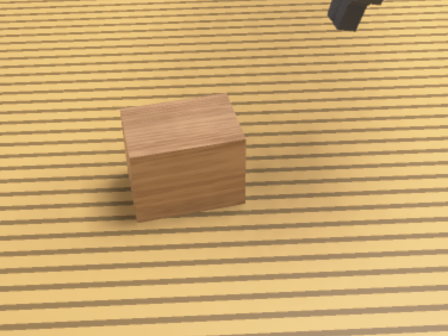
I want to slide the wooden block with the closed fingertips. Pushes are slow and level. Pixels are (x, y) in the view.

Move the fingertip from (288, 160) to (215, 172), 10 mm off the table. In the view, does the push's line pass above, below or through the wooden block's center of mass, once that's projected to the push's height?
Through it

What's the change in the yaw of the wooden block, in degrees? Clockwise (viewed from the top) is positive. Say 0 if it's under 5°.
0
